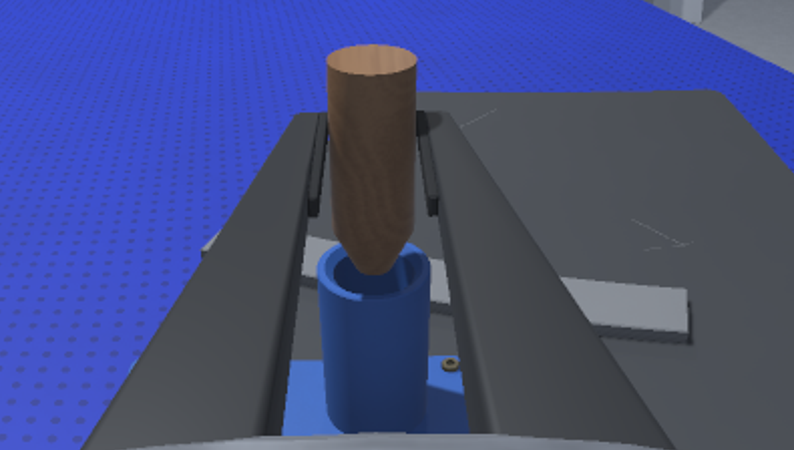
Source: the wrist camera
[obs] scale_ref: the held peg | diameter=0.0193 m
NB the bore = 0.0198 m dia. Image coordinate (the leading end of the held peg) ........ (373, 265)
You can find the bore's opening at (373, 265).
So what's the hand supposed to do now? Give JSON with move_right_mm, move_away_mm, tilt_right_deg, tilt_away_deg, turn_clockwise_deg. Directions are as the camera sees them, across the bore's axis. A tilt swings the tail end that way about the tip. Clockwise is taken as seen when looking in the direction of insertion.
{"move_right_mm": 0.0, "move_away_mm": -0.1, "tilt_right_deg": 0, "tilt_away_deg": 0, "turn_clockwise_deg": 0}
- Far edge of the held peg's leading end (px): (373, 254)
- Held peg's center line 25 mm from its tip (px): (372, 176)
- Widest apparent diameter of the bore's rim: 82 px
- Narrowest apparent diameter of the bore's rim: 46 px
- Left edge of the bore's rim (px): (332, 266)
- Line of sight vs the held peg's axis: 54°

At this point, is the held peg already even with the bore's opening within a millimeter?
Yes
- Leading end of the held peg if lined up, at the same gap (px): (373, 265)
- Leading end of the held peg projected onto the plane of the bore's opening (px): (373, 265)
